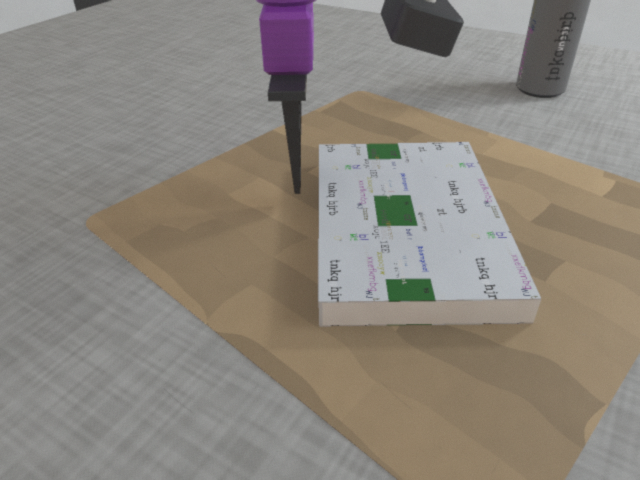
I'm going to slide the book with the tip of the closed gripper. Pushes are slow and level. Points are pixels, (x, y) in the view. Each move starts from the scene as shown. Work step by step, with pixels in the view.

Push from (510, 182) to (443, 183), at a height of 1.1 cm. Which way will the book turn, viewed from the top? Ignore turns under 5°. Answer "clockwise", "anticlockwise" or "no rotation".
Center of mass: (407, 218)
Looking along the push, its line passes 4.7 cm right of the center of mass.
Pushing on the right turns it counterclockwise.
Answer: anticlockwise

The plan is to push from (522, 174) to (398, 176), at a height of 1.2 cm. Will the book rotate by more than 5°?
Center of mass: (407, 218)
Looking along the push, its line passes 5.5 cm right of the center of mass.
Pushing on the right turns it counterclockwise.
Answer: Yes

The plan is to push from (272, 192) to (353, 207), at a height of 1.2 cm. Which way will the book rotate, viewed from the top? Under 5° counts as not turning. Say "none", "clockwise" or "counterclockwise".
Center of mass: (407, 218)
The line of the push goes through the center of mass.
That leaves almost no lever to turn it.
Answer: none

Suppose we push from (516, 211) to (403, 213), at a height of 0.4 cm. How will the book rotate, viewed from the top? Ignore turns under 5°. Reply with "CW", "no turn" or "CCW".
Center of mass: (407, 218)
Looking along the push, its line passes 1.5 cm right of the center of mass.
Pushing on the right turns it counterclockwise.
Answer: CCW

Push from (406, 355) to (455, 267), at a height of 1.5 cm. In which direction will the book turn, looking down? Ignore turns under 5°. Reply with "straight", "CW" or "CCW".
Center of mass: (407, 218)
Looking along the push, its line passes 5.0 cm right of the center of mass.
Pushing on the right turns it counterclockwise.
Answer: CCW
